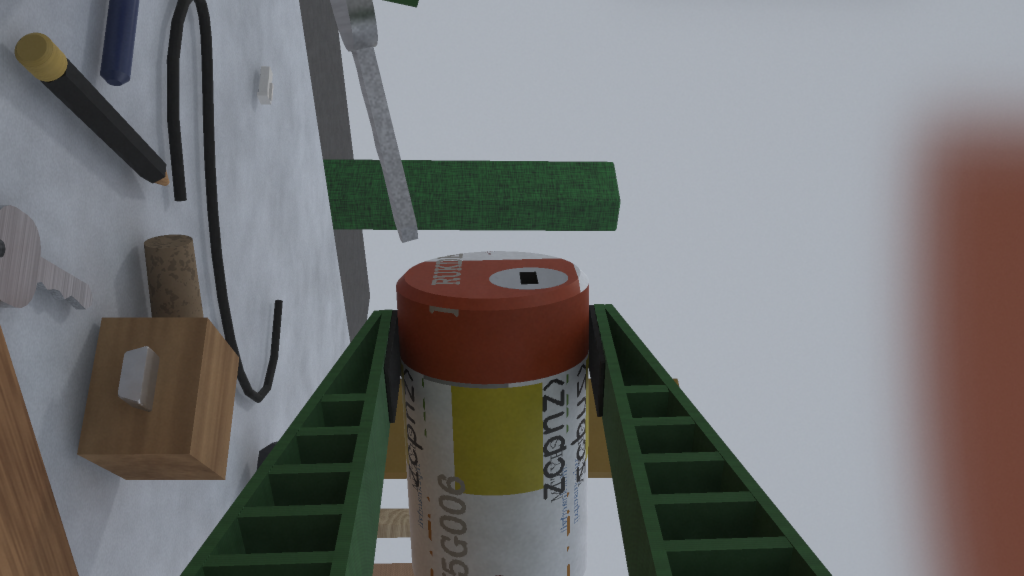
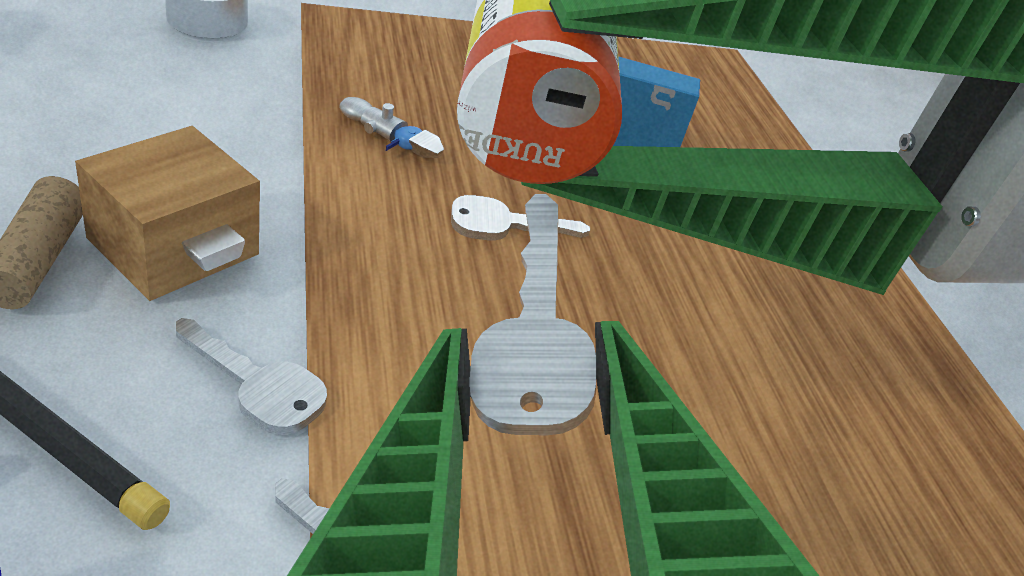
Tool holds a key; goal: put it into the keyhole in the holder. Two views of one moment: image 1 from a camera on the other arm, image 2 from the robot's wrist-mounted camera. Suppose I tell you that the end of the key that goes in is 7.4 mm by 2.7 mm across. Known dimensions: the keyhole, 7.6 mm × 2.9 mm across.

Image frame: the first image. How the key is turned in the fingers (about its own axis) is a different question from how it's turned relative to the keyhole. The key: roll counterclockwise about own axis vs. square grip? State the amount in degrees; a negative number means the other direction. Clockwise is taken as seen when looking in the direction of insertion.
1
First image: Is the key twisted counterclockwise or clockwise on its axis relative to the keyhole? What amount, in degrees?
counterclockwise, 15 deg
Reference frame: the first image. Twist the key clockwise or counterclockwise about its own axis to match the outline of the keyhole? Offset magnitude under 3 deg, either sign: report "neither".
clockwise
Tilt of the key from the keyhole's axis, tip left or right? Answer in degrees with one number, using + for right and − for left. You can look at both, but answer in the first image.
10
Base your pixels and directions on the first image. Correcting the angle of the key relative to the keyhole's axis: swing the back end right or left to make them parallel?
right
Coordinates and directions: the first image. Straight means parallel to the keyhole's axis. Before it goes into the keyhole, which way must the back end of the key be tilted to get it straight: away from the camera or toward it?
The back end must be tilted 2° away from the camera.
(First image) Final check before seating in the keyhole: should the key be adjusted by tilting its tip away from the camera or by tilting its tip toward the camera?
It should be adjusted by tilting its tip 2° toward the camera.
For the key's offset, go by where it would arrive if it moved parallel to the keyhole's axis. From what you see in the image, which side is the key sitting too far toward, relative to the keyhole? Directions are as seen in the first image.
The left
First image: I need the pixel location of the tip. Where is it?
[409, 239]
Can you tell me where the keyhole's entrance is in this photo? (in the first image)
[528, 278]
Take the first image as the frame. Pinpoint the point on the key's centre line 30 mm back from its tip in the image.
[364, 57]
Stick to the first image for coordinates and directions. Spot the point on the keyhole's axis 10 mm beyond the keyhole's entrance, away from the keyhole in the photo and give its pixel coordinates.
[527, 220]
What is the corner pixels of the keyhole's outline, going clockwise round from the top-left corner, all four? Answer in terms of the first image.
[519, 272], [536, 271], [538, 284], [520, 284]
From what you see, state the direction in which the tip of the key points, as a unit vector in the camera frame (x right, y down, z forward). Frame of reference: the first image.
[0.20, 0.93, 0.32]
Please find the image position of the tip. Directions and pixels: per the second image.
[540, 198]
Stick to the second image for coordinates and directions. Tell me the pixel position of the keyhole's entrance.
[565, 98]
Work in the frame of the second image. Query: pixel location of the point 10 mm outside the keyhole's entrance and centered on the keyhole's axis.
[565, 125]
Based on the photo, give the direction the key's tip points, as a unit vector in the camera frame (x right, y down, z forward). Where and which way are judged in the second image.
[0.05, -0.80, 0.60]
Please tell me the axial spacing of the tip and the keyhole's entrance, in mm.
7.1 mm
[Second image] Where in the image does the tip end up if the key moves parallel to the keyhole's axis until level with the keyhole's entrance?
[541, 178]
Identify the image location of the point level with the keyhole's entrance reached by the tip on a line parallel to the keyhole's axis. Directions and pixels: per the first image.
[411, 280]
